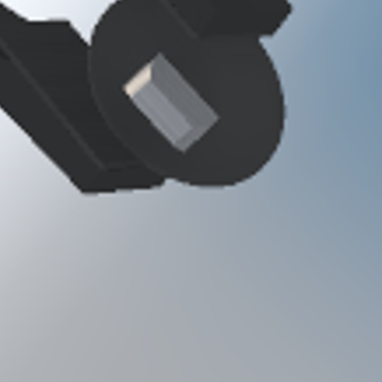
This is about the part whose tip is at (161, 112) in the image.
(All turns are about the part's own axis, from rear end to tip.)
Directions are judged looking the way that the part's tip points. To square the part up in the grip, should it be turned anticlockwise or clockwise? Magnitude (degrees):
10.7° clockwise
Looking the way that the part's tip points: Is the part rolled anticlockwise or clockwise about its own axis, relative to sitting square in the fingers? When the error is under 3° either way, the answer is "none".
anticlockwise
